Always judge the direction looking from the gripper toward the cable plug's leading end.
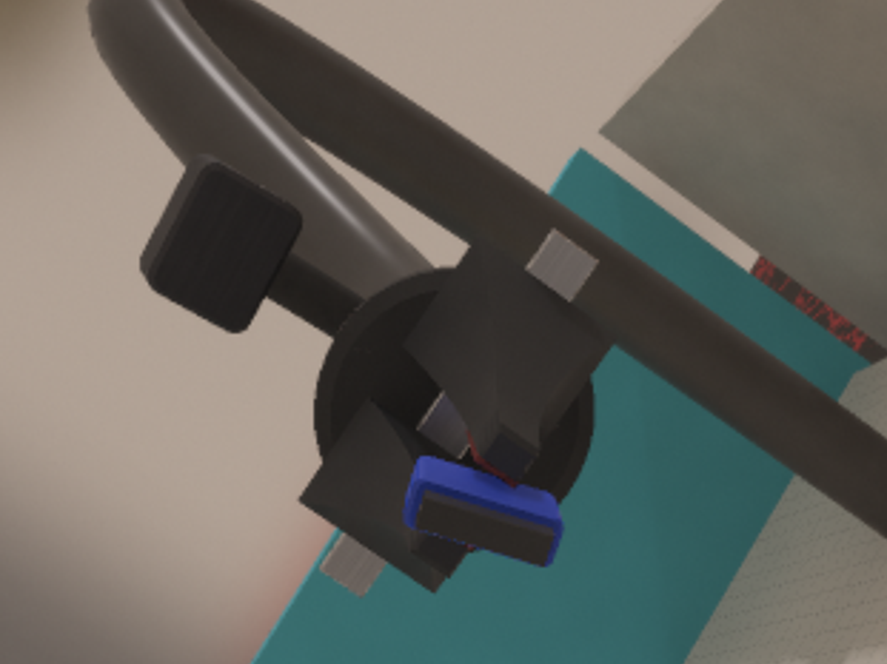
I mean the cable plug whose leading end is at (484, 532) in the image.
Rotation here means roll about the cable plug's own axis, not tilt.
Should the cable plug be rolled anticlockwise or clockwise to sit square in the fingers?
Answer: Anticlockwise
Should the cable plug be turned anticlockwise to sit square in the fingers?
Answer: Yes
